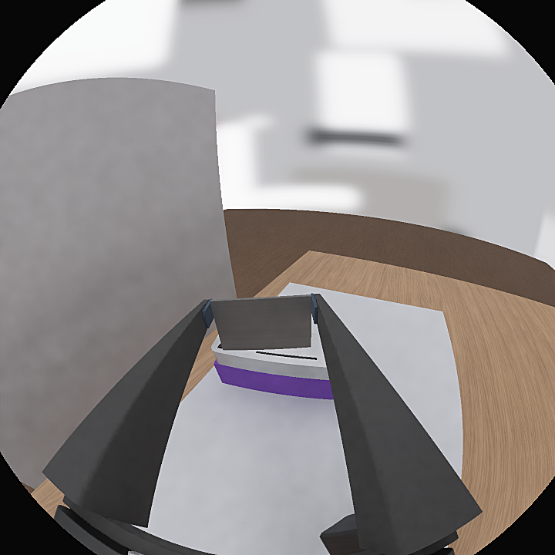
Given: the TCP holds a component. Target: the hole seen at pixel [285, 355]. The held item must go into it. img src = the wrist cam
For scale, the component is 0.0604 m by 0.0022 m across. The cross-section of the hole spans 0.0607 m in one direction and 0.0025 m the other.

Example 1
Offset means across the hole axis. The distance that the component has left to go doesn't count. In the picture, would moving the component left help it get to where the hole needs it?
No
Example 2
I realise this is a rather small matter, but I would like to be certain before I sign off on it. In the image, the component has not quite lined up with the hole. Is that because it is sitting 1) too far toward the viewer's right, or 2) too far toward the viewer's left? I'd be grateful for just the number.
2
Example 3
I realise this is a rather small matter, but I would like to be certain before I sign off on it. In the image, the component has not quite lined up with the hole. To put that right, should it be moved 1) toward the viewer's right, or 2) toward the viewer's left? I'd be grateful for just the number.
1
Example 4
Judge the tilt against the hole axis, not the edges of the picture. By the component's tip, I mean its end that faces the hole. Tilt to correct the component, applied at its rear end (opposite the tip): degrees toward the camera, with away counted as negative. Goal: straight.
6°
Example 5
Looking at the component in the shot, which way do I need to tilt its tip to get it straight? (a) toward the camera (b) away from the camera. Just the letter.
b
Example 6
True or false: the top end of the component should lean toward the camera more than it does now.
True
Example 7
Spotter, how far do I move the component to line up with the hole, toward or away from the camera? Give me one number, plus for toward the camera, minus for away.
-37.5 mm
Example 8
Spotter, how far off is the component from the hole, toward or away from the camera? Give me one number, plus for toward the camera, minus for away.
+37.5 mm
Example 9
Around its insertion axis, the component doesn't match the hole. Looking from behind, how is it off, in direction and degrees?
Counter-clockwise by 12°
